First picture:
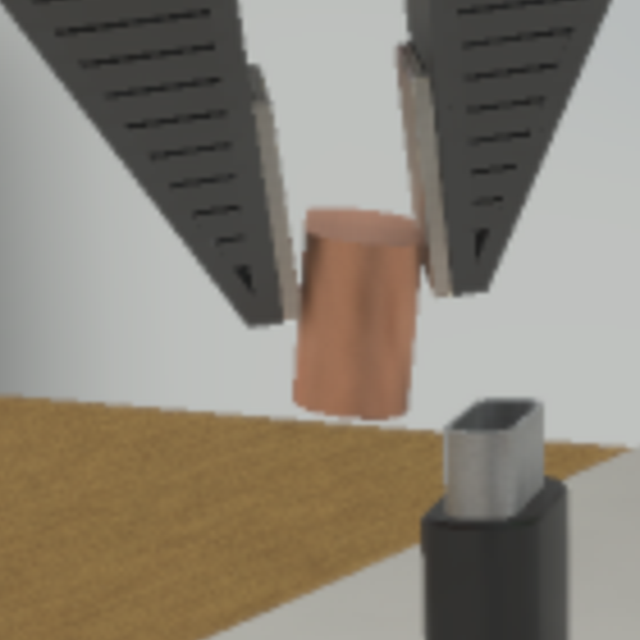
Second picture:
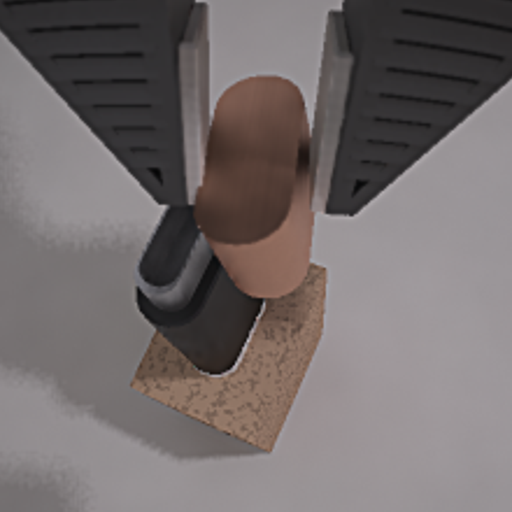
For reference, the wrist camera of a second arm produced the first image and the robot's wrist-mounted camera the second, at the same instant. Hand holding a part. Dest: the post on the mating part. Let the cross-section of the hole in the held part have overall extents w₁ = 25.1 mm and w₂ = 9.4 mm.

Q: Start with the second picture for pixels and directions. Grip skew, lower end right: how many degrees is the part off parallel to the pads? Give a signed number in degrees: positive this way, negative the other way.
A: 13

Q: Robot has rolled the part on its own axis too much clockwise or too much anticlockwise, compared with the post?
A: anticlockwise

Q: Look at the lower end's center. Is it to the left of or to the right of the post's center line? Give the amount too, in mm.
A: 16.9 mm right

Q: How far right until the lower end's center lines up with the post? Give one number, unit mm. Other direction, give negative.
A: -16.9

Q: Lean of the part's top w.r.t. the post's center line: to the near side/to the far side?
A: Far side

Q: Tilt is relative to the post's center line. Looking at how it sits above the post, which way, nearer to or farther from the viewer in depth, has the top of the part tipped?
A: Away from the viewer

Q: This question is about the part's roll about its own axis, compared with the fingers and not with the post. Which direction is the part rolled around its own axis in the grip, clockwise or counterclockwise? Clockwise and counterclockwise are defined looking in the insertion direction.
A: Clockwise

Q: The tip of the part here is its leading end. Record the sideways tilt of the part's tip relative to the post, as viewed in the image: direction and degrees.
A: Right, 5°
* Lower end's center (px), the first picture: [349, 393]
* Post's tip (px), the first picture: [494, 414]
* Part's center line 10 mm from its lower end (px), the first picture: [356, 309]
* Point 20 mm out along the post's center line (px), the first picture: [491, 247]
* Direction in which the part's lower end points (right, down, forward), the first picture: [-0.11, 0.93, 0.34]
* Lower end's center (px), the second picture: [275, 218]
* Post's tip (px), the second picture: [177, 232]
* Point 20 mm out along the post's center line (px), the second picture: [148, 176]
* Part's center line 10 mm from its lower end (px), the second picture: [264, 187]
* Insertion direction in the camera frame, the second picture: [0.09, 0.30, 0.95]
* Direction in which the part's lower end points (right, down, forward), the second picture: [0.20, 0.34, 0.92]
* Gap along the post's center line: 3.5 mm
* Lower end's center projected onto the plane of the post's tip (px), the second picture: [276, 227]
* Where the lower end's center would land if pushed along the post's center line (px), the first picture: [350, 422]

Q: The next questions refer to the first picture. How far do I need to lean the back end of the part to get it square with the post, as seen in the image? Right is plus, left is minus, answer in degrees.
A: -7°

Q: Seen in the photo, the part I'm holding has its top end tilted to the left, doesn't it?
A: No

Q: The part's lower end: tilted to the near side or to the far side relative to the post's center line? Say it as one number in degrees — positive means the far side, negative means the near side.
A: 2
